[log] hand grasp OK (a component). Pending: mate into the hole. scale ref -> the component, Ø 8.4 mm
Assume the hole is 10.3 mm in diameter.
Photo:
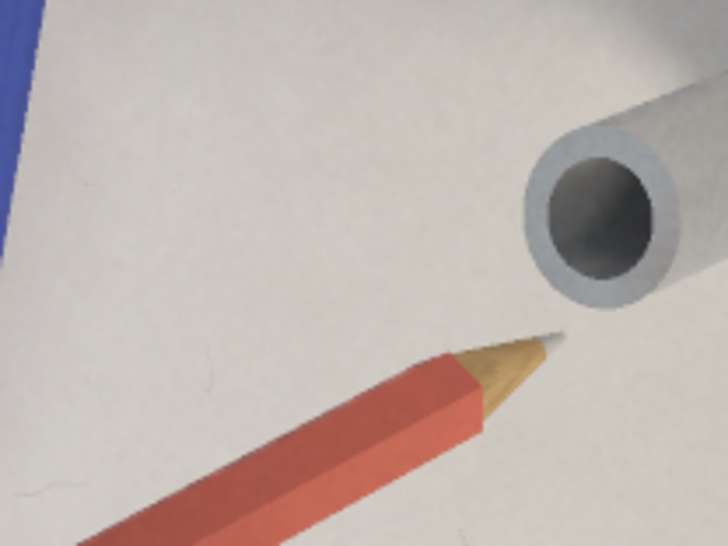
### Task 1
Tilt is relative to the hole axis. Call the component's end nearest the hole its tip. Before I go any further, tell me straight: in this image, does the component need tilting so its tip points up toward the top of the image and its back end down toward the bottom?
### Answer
No

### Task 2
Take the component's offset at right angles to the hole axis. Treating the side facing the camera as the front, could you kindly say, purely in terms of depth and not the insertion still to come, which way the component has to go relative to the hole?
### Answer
Toward the front

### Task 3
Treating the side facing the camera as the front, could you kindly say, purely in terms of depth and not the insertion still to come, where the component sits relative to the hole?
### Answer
Behind it

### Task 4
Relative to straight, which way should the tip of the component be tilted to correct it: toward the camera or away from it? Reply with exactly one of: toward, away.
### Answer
away

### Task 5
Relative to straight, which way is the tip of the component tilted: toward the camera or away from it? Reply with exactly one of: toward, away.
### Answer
toward

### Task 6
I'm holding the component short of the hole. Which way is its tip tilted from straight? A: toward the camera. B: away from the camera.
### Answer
A

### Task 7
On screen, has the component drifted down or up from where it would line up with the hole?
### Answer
Down
